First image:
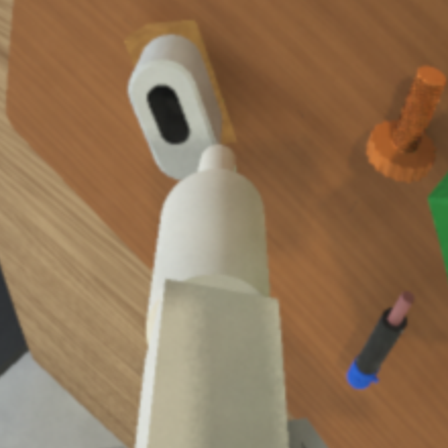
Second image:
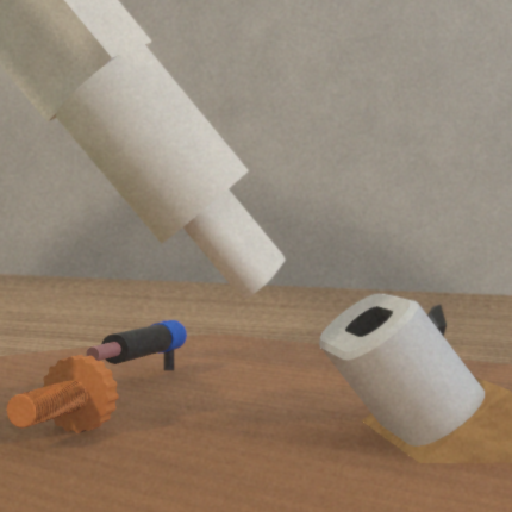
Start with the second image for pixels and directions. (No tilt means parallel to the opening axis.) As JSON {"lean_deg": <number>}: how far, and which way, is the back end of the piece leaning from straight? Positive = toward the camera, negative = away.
{"lean_deg": -2.2}
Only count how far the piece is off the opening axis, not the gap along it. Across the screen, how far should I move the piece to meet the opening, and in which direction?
13.7 mm to the right
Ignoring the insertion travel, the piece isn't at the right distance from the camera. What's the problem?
It's too far from the camera.
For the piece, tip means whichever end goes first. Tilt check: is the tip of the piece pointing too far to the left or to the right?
right
